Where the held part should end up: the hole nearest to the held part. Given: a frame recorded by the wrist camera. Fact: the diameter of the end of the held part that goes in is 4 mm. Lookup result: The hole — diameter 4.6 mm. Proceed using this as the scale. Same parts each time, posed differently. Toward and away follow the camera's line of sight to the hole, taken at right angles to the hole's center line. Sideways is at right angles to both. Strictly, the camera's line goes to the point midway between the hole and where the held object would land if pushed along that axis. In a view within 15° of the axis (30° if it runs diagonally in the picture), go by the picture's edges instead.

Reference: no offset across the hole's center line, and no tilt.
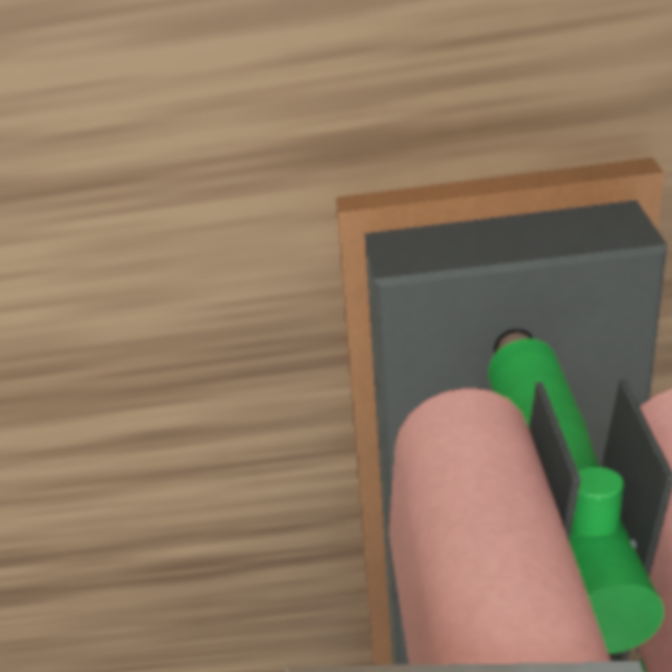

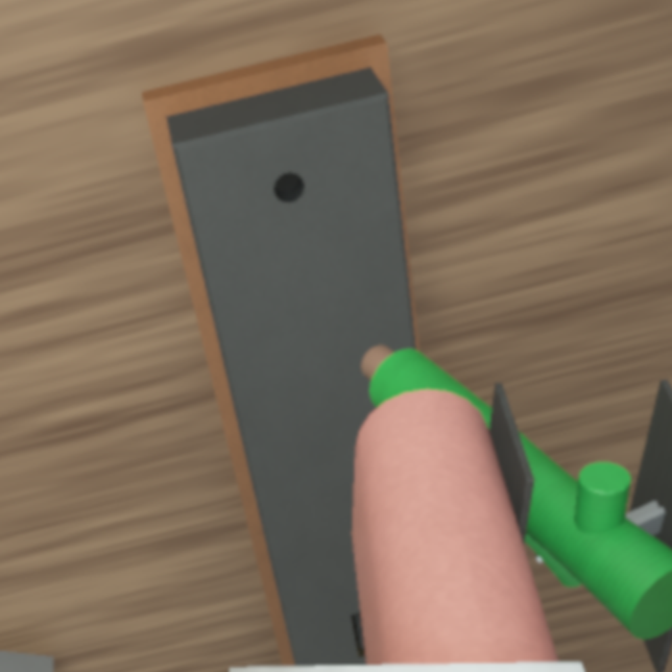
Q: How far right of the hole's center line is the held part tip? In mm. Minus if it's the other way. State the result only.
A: 2.0
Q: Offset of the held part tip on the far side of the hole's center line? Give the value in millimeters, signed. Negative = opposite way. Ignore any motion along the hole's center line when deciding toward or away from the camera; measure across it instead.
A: 0.9
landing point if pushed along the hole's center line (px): (303, 187)
